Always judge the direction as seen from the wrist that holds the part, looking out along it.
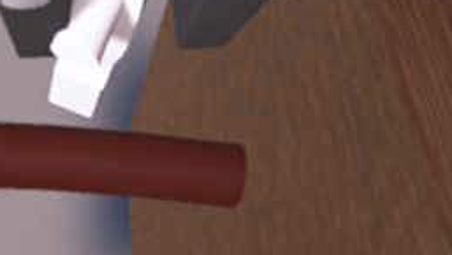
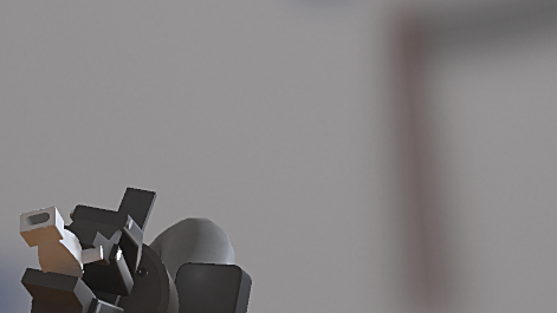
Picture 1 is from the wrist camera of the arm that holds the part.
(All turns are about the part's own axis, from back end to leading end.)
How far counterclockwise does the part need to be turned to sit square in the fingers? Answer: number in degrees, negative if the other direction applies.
26
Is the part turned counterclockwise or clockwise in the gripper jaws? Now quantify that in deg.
26° clockwise
